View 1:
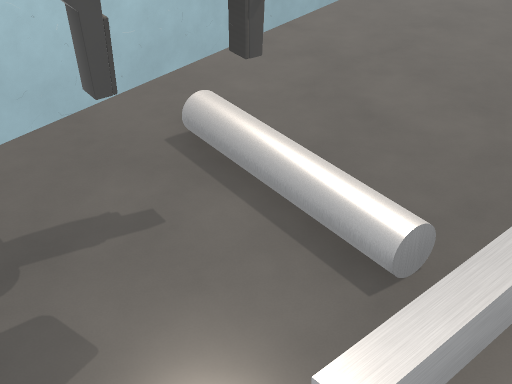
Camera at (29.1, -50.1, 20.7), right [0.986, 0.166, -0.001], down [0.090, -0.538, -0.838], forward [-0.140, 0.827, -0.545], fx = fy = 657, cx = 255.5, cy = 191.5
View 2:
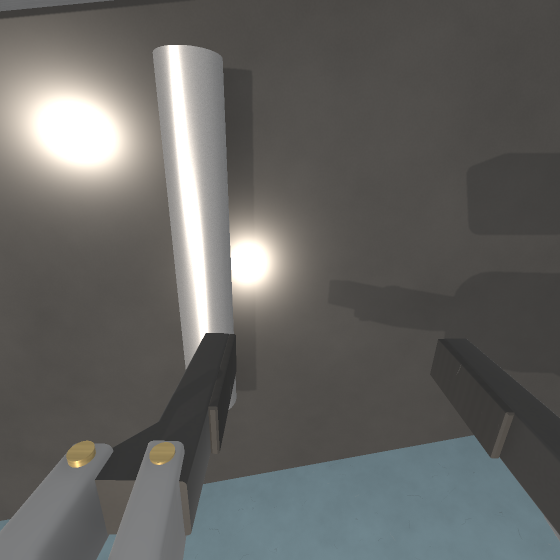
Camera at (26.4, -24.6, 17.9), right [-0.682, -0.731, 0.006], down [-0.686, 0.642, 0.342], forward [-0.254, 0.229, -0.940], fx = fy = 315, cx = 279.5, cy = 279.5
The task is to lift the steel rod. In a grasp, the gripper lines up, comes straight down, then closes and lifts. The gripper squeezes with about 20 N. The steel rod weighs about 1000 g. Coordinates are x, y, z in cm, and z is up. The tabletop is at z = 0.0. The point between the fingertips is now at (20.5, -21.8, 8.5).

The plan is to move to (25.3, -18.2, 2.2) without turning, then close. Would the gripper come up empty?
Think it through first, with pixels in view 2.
Open fingertips: (137, 268) and (269, 271)
Their height above the table: 2.2 cm
Way in: clear.
The fingers overlap it by 0.8 cm from their tips.
They meet a corner or a slope.
That's too steep for friction to hold.
Answer: Yes

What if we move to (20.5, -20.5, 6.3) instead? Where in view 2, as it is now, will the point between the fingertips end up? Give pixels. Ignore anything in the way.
(303, 342)
